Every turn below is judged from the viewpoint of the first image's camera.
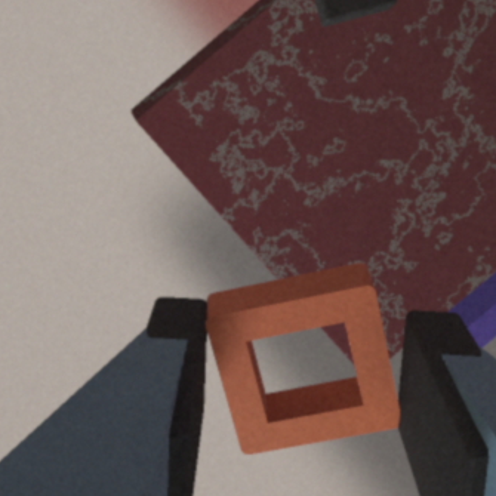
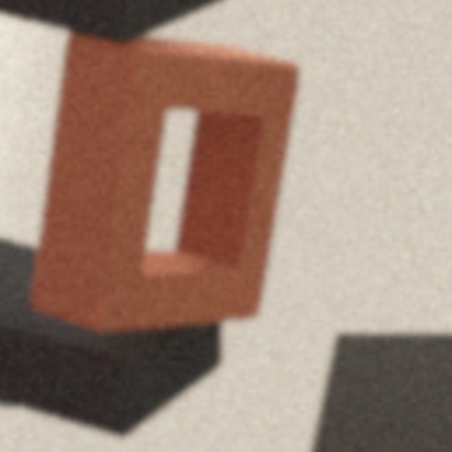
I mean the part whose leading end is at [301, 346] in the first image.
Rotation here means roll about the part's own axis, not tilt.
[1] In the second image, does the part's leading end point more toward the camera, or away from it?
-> Toward
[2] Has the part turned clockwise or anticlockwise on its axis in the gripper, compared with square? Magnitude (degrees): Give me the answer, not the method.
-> Anticlockwise, 15°
